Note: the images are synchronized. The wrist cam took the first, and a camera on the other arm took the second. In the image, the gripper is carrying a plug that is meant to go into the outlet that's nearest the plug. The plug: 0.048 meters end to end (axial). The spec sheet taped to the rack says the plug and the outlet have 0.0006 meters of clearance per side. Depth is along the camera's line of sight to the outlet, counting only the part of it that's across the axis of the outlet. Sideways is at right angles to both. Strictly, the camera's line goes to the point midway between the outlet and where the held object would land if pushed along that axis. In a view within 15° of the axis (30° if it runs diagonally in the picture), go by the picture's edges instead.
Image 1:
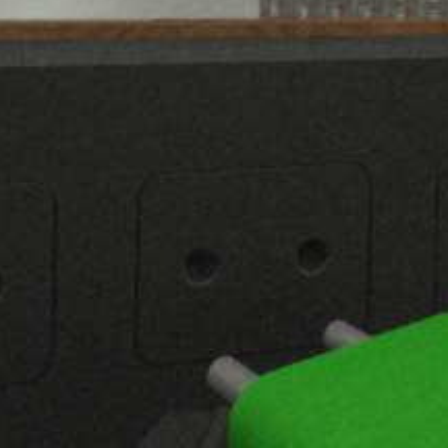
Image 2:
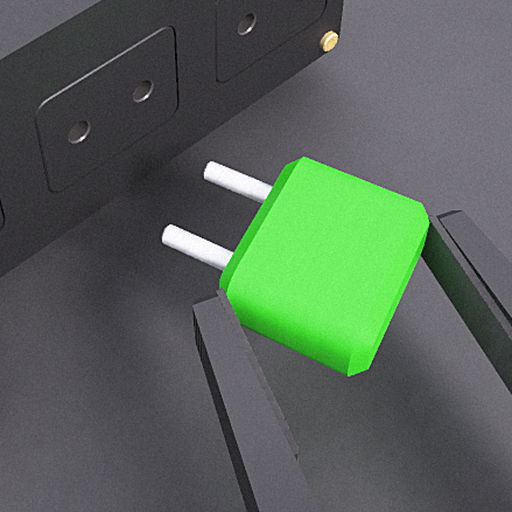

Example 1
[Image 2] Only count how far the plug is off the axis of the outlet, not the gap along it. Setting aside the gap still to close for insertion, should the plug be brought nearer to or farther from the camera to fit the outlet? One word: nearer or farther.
nearer

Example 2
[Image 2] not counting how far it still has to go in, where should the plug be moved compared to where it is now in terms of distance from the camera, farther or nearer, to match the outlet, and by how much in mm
nearer, 2.5 mm

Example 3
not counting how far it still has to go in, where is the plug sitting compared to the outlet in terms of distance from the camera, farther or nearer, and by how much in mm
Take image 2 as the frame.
farther, 2.5 mm

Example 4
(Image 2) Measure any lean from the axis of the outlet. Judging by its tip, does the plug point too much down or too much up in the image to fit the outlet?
down

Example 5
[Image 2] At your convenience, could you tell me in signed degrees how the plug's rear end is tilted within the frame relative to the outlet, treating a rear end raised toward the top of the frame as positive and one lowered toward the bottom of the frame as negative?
+18°

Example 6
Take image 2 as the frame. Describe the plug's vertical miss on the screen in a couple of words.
Too far down

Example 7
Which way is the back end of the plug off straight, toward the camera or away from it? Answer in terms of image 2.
Away from the camera, by 10°.
